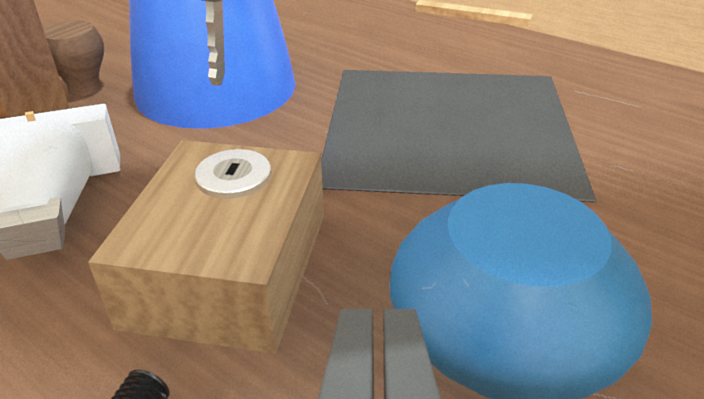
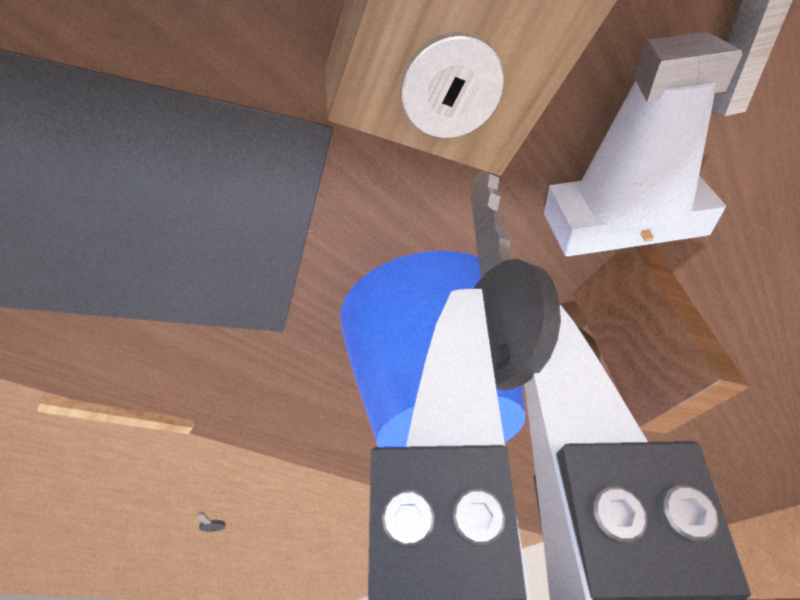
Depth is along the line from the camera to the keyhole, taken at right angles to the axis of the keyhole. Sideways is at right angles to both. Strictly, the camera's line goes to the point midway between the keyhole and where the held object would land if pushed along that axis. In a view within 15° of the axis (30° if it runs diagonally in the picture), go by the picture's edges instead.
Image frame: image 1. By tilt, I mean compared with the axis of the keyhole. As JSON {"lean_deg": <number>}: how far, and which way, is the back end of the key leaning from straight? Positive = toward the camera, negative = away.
{"lean_deg": -8.1}

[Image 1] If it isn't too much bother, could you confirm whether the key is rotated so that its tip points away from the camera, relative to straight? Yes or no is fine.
No

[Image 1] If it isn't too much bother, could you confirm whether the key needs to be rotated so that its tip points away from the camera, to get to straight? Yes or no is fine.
Yes

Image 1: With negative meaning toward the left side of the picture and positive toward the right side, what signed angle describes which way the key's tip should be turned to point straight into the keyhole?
+6.6°

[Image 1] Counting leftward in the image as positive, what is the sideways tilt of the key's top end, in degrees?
-6.6°

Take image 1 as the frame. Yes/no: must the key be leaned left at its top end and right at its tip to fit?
yes

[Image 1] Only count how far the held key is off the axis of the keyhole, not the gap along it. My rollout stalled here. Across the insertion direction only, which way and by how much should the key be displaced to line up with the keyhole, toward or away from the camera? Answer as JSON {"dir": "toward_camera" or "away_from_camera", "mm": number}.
{"dir": "toward_camera", "mm": 3.3}

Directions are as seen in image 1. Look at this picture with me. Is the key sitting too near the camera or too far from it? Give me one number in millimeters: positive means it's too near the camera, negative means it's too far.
-3.3 mm

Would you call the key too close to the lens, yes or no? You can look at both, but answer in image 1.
No
